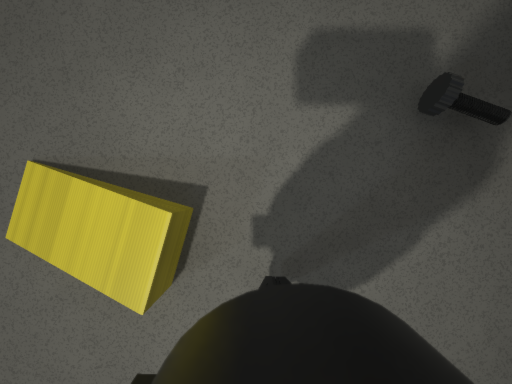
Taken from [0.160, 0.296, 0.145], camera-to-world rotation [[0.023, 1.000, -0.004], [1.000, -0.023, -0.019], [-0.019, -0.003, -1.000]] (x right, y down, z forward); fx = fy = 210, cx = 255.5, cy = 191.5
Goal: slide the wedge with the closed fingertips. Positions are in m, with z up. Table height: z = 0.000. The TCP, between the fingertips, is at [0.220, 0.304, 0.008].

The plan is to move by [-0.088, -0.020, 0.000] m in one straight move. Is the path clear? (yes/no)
yes

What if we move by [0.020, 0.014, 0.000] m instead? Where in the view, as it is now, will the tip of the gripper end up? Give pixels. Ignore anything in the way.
[297, 314]

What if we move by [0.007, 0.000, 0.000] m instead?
[275, 295]

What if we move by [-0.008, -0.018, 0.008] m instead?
[246, 276]
